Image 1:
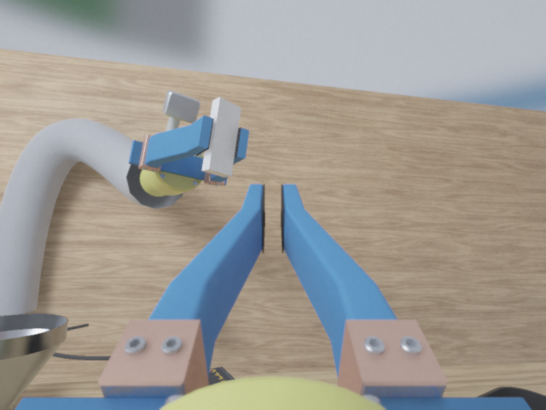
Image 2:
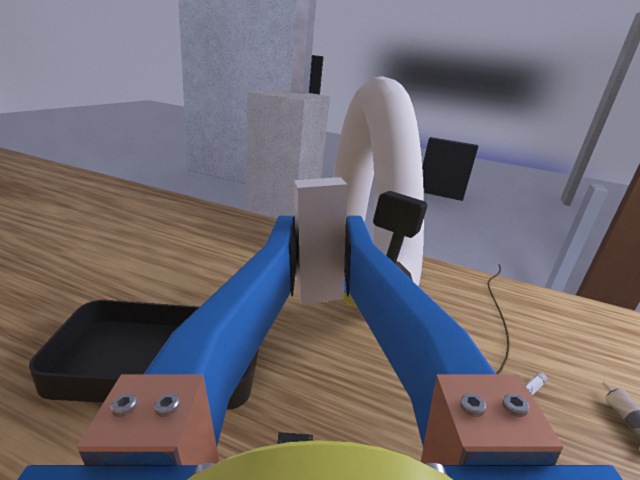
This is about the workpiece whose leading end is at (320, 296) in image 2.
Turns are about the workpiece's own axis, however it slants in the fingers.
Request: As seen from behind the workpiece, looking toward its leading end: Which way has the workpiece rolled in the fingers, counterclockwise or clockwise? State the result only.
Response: counterclockwise
